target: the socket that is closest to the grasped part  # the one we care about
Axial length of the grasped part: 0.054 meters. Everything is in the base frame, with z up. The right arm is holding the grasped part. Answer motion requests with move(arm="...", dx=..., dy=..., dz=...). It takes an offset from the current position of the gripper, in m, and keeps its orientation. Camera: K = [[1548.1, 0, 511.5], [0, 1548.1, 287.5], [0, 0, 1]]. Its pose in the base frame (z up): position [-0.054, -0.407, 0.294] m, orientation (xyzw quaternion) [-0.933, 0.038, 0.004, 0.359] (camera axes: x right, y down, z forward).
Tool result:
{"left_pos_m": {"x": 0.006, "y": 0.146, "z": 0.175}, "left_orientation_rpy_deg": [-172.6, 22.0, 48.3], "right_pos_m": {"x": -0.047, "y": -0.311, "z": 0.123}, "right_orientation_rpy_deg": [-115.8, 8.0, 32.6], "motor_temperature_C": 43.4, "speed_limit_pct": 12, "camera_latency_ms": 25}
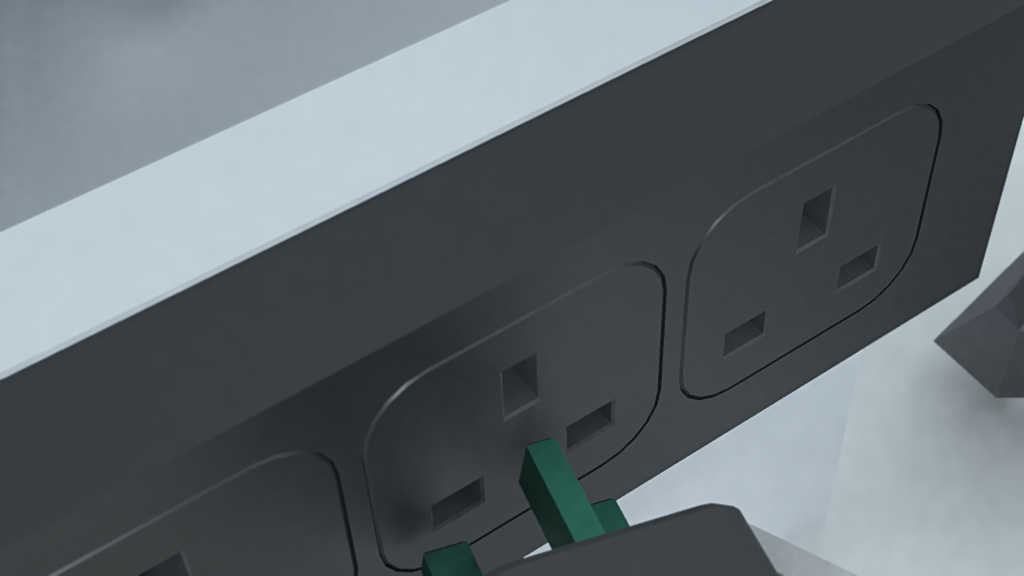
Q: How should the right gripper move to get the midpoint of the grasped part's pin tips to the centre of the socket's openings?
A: move(arm="right", dx=0.000, dy=0.007, dz=0.006)
